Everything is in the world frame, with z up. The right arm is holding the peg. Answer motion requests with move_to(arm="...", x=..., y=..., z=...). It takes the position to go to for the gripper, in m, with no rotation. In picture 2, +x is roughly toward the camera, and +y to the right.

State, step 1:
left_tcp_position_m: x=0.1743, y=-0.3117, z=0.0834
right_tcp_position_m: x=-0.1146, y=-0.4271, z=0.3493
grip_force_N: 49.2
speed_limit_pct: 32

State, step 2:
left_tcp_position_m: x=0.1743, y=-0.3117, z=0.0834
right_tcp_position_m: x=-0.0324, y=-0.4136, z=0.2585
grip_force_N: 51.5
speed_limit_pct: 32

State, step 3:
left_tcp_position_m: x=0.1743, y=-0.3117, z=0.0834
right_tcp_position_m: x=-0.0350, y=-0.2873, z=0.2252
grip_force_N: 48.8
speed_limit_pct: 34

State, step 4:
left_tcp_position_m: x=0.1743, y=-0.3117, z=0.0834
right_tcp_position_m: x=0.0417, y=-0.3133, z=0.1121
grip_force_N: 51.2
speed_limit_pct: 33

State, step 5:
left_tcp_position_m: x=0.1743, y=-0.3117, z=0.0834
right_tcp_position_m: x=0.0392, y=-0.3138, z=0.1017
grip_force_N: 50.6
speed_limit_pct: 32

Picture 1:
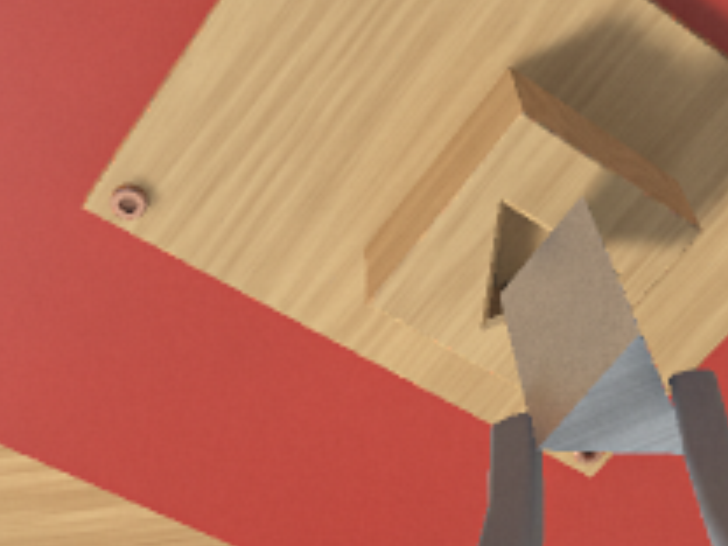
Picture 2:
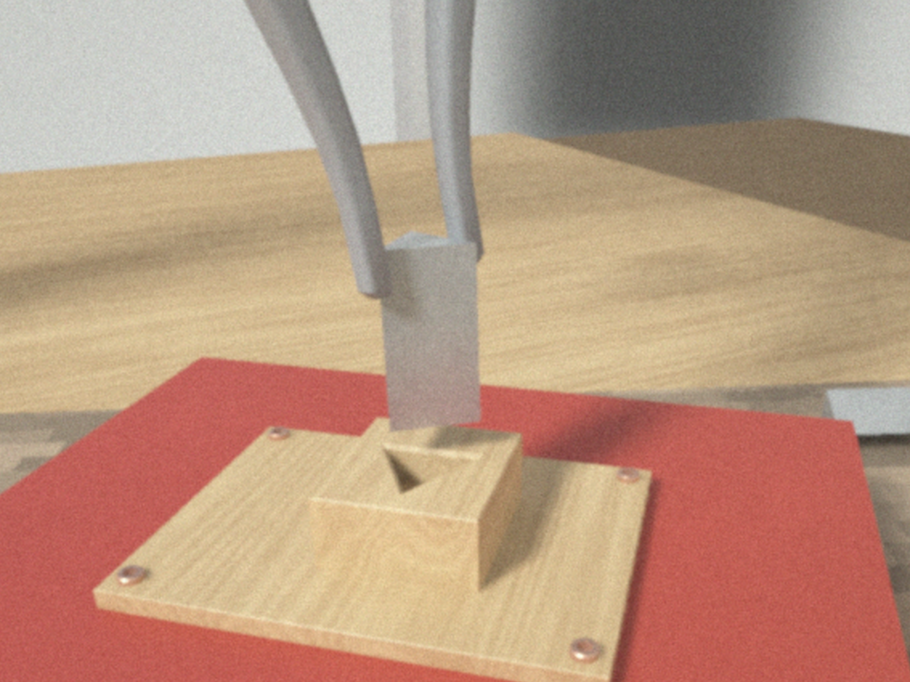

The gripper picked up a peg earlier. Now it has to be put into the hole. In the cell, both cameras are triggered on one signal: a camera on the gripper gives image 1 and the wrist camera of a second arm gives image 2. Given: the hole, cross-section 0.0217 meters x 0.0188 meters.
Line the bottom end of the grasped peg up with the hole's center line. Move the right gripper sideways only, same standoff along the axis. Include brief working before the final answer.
Now at x=0.0392, y=-0.3138, z=0.1017
Move by x=0.0065, y=-0.0023, z=0.0000
x: 0.0392 + 0.0065 = 0.0457
y: -0.3138 - 0.0023 = -0.3161
z: 0.1017 + 0.0000 = 0.1017
=> move_to(arm="right", x=0.0457, y=-0.3161, z=0.1017)
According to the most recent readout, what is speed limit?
32%
